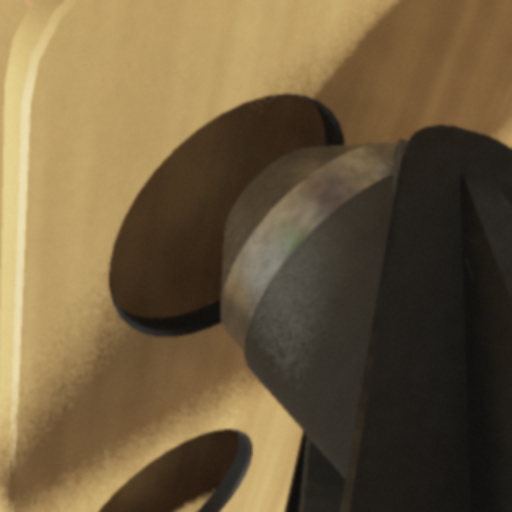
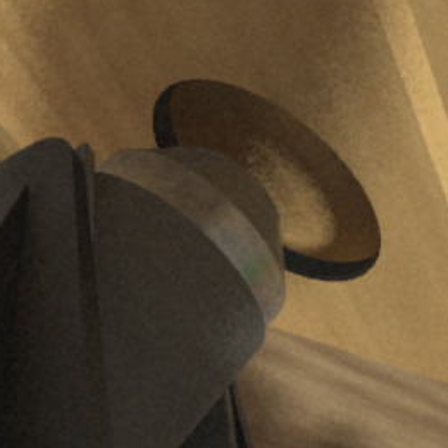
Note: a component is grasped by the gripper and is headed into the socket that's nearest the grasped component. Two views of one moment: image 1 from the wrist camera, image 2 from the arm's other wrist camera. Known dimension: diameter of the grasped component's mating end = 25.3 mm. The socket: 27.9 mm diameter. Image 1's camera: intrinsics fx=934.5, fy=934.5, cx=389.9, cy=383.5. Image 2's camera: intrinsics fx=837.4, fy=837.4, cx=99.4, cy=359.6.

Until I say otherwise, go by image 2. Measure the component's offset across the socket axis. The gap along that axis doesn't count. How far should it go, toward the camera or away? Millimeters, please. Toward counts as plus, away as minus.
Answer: +4.7 mm
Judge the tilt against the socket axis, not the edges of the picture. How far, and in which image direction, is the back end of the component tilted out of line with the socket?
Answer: 2° to the left
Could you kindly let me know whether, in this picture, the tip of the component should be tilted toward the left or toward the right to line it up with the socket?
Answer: The tip should be tilted toward the left.
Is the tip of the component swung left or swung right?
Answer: It's swung right.
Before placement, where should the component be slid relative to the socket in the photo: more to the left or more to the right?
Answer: It should be slid more to the right.
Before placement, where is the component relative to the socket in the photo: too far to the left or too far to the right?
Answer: It's too far to the left.
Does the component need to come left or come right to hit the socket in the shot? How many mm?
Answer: Right, 2.0 mm
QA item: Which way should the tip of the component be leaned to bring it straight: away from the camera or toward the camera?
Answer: The tip should be leaned 2° toward the camera.
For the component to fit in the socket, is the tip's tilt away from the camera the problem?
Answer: Yes
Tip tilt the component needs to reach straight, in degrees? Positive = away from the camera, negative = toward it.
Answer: -2°
